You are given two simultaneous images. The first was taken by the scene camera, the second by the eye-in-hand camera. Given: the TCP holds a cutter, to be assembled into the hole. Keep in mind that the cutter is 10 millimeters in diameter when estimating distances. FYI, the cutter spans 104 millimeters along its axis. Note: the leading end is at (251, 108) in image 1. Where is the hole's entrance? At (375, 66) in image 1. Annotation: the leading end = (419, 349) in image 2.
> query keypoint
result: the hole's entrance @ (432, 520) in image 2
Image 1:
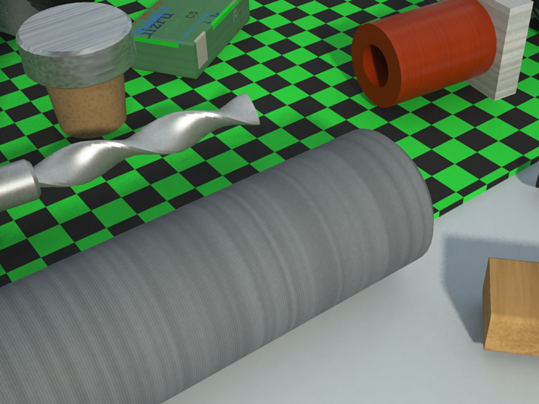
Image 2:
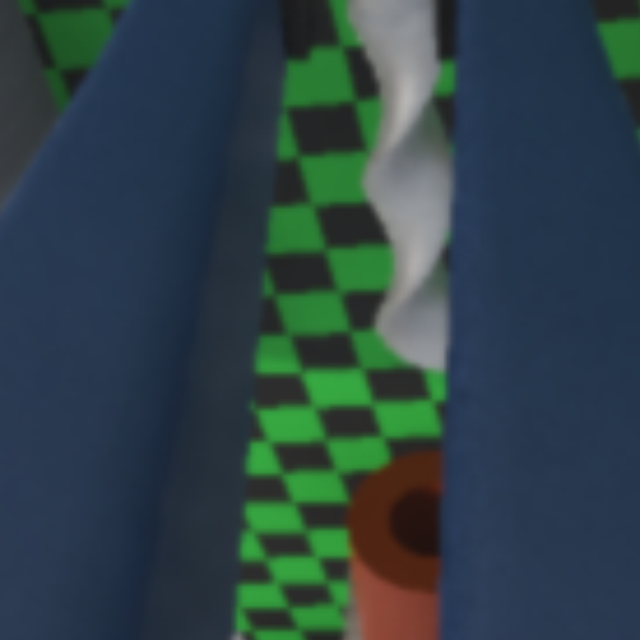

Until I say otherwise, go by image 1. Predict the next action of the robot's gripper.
It's lined up and straight, so push it straight in.
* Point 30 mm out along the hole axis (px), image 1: (281, 96)
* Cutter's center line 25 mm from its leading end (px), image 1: (162, 137)
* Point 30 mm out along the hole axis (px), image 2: (425, 396)
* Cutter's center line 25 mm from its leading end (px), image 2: (410, 212)
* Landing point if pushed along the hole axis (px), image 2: (428, 517)
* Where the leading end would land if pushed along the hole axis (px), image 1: (376, 68)
